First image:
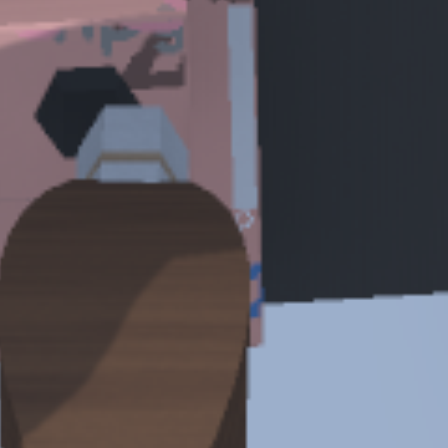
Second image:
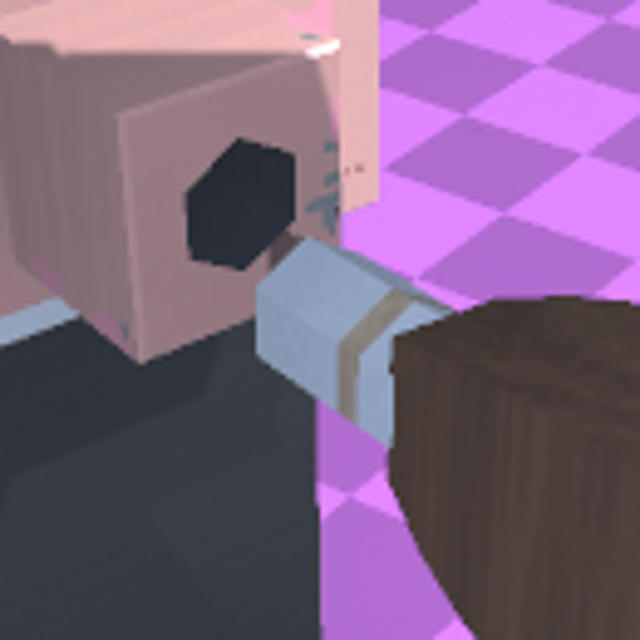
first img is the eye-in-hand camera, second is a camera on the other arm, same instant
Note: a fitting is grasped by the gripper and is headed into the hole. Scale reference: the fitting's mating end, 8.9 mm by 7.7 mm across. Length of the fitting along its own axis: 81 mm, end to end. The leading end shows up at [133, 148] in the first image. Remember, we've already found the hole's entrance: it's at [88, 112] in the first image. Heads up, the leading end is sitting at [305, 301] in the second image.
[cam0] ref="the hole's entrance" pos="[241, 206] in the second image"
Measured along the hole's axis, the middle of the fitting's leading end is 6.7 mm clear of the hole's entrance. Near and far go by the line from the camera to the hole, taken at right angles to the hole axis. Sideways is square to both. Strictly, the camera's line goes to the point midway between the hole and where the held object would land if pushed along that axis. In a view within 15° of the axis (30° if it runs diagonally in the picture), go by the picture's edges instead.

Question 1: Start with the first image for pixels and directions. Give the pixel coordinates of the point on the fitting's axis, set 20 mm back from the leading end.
[127, 270]
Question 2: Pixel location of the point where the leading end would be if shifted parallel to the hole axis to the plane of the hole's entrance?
[131, 111]
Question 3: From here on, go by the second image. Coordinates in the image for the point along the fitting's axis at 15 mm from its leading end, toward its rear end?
[467, 406]
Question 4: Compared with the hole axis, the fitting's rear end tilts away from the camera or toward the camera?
Toward
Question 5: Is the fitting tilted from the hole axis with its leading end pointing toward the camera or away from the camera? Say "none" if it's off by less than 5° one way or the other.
none
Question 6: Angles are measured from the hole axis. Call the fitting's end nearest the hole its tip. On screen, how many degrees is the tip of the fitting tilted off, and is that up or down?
1.9°, down
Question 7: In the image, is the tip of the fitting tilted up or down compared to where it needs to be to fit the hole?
down
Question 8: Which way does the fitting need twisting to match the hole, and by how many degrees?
Counterclockwise, 3.3°
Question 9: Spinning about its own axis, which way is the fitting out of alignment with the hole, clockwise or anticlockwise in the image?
It's out clockwise.
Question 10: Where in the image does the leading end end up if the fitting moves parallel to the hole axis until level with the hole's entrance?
[242, 256]
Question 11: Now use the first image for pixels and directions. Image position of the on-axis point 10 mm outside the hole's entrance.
[90, 168]
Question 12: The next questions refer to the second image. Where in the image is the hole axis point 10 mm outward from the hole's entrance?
[340, 274]
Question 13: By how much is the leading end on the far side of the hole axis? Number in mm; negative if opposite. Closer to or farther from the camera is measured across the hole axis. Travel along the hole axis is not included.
2.4
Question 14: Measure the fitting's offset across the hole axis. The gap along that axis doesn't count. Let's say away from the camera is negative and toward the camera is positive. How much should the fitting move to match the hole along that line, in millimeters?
+2.4 mm
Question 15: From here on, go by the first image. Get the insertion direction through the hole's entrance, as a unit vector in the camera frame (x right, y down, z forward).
[-0.03, -0.63, 0.77]
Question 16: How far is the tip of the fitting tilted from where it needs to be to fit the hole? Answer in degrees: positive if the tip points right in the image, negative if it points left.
+2.7°
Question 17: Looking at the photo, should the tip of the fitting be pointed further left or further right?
It should be pointed further left.
